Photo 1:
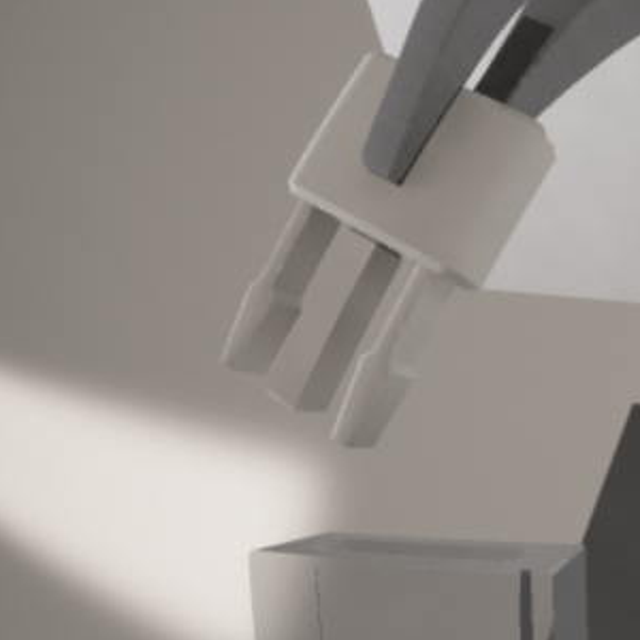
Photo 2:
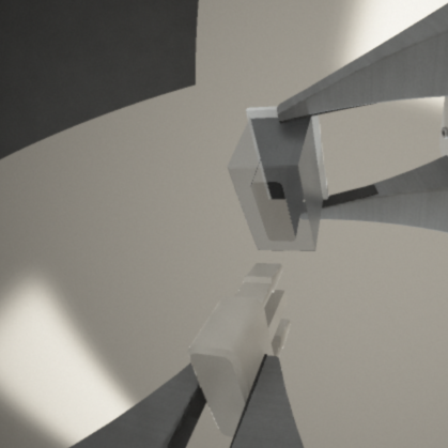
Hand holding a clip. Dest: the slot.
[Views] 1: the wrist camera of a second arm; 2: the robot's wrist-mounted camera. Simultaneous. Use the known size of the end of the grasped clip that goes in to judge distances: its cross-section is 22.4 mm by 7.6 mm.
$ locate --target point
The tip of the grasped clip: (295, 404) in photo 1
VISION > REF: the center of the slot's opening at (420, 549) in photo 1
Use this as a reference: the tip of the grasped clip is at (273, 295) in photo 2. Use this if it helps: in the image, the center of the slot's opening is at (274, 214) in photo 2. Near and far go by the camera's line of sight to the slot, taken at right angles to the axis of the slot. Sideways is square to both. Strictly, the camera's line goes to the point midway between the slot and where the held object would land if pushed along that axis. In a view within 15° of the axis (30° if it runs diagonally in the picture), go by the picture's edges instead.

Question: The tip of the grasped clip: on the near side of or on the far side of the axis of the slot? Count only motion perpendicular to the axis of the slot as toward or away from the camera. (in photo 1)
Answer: Far side
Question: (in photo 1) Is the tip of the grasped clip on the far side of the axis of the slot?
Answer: Yes
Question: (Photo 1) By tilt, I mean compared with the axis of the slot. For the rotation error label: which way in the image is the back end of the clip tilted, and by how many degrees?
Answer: Right, 25°
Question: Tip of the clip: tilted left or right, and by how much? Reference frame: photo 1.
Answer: Left by 25°
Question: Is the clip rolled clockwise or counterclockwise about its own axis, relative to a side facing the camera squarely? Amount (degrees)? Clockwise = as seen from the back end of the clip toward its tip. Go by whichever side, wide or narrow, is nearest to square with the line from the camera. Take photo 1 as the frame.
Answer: Clockwise, 30°
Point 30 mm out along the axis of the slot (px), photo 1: (426, 269)
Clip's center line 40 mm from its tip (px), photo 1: (462, 99)
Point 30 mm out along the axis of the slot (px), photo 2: (252, 313)
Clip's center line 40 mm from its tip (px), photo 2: (225, 400)
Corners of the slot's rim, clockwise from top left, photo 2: (249, 182), (281, 181), (296, 241), (269, 241)
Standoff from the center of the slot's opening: 15.3 mm
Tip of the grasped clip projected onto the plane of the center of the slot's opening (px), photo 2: (281, 251)
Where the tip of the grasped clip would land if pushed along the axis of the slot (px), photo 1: (296, 538)
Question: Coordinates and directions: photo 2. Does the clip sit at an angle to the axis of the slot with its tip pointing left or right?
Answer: Right
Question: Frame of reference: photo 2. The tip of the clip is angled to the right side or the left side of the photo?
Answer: It is angled to the right side.
